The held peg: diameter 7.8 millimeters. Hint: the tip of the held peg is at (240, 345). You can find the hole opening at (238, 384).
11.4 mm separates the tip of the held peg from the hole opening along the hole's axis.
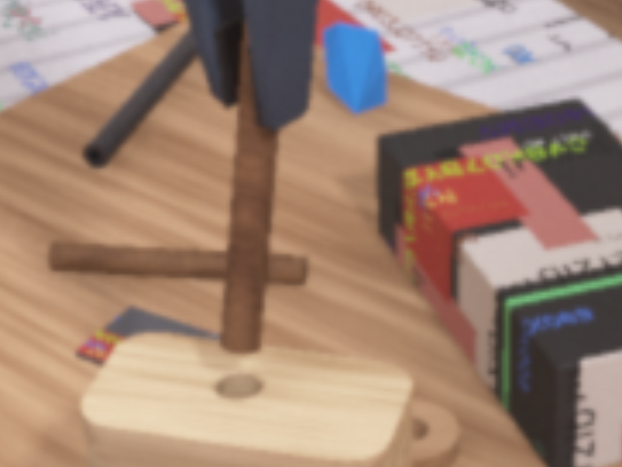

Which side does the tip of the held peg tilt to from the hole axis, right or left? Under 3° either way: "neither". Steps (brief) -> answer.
Tip at (240, 345)
30 mm back along its center line: (252, 198)
If it were straight, that would be at (231, 209)
The difference has a component of 21.2 px right
At about 5.47 px/mm, that's 21.2 / 5.47 = 3.9 mm
Its tail end leans asin(3.9 / 30) = 7° that way, so its tip points left
=> Left
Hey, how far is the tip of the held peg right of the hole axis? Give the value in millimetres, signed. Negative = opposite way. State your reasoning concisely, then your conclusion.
Tip at (240, 345), hole at (238, 384)
Gap along the axis ≈ 11.4 mm
Pushed straight in, it lands at (243, 394)
Its miss has a component of 4.6 px right
Scale that way ≈ 5.17 px/mm
Offset = 4.6 / 5.17 = 0.9 mm
=> 0.9
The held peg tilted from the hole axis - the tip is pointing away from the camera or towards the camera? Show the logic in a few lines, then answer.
If it were straight, the held peg would be seen about 56° from end-on
It's seen about 65° from end-on
Its tail end leans 65 - 56 = 9° away from the camera, so its tip points towards the camera
=> Towards
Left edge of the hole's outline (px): (214, 385)
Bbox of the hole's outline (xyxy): [214, 370, 261, 397]
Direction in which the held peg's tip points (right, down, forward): [-0.06, 0.92, 0.39]
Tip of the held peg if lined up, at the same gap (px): (235, 335)
